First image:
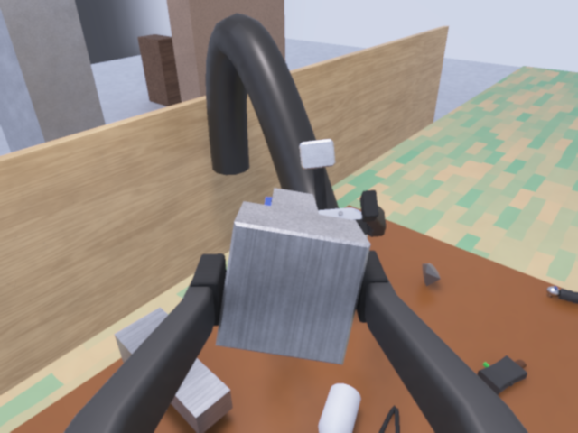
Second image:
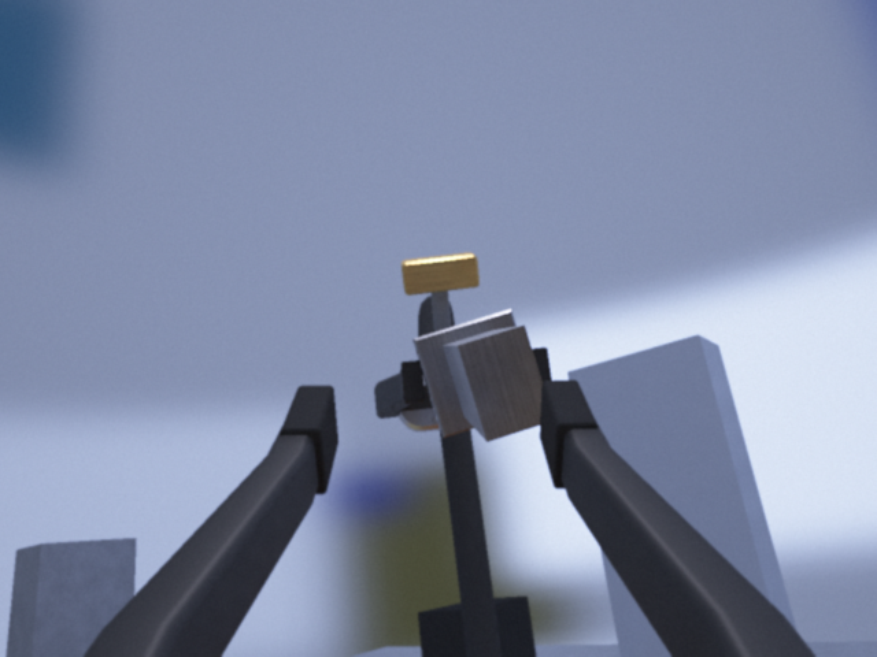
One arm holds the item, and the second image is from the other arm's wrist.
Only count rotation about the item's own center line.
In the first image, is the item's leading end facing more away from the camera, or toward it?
away
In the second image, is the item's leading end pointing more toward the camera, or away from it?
toward
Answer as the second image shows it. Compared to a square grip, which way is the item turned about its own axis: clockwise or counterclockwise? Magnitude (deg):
counterclockwise, 11 degrees
